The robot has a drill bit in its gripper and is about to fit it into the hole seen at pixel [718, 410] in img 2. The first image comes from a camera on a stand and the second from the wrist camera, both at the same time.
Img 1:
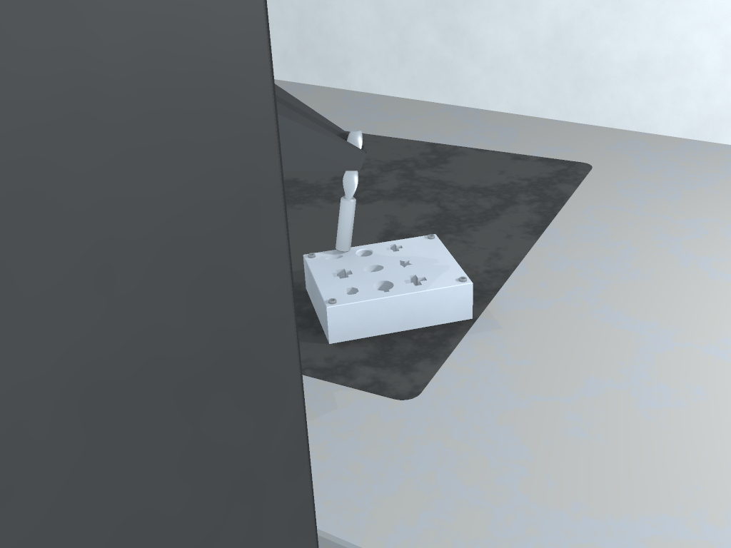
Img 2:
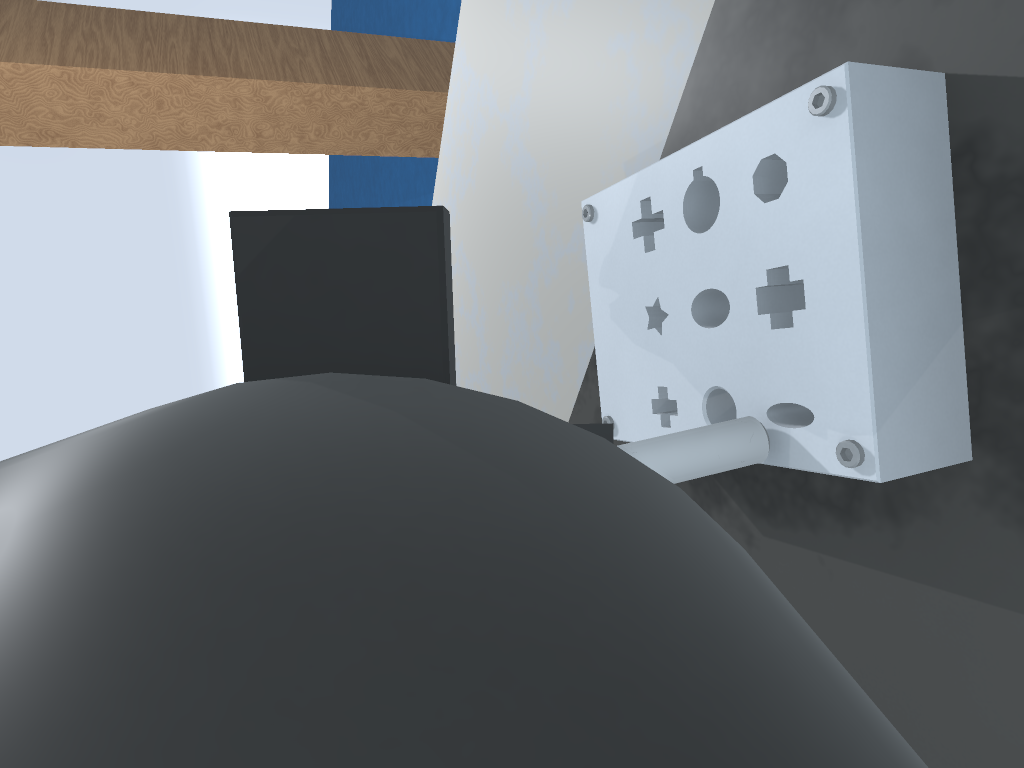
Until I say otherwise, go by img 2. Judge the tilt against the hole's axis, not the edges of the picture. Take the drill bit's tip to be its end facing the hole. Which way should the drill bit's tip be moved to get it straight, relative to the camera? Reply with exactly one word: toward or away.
away
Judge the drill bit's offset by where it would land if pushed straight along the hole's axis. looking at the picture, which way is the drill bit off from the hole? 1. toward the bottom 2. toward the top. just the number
1
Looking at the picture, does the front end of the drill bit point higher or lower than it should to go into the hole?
higher
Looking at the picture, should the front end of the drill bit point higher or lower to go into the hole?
lower
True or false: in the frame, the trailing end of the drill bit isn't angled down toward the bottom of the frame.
False
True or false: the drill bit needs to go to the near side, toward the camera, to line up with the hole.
False
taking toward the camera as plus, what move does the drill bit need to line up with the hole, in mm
-13.8 mm
